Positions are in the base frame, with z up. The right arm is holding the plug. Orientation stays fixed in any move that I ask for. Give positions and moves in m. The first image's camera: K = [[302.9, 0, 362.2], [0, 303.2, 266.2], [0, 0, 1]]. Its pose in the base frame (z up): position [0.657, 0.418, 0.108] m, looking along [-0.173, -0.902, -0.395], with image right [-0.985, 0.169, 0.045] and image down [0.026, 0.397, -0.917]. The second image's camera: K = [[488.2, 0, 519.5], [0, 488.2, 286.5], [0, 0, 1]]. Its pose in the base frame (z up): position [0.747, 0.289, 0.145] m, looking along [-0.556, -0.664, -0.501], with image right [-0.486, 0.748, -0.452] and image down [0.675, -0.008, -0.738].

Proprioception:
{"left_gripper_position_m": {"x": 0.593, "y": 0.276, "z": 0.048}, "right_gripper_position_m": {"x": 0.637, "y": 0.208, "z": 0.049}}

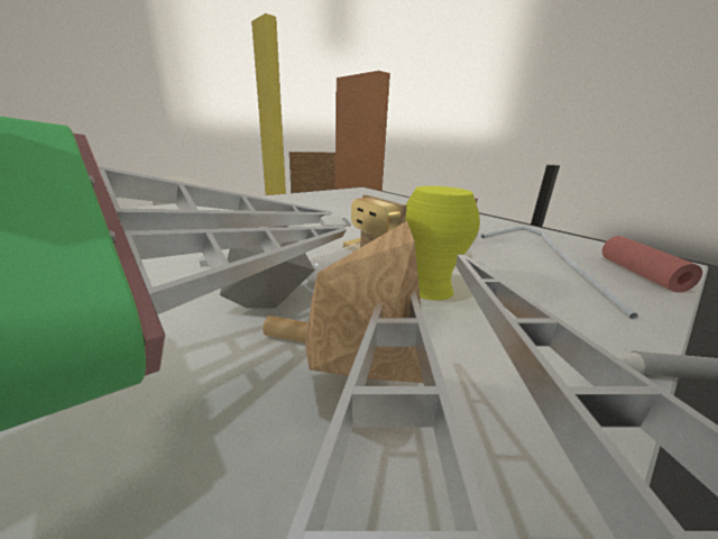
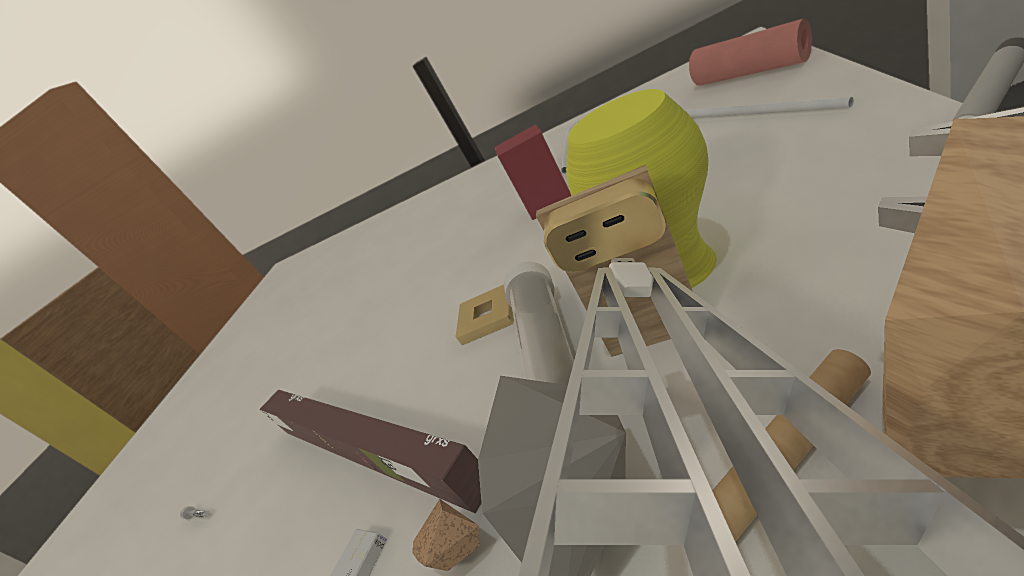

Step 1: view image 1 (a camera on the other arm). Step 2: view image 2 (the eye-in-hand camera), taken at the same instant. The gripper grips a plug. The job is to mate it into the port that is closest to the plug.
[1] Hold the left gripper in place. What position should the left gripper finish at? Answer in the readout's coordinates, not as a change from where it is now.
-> {"x": 0.593, "y": 0.276, "z": 0.048}
